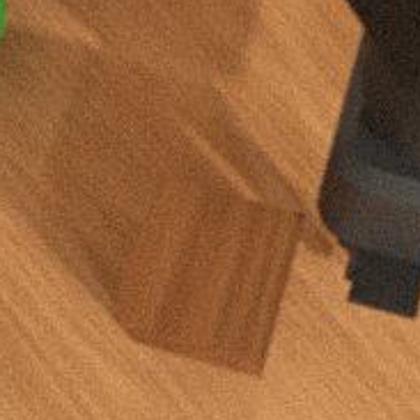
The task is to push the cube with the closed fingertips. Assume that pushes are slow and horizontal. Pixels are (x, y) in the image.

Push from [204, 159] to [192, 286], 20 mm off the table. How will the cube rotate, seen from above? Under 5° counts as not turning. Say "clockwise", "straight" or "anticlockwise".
anticlockwise
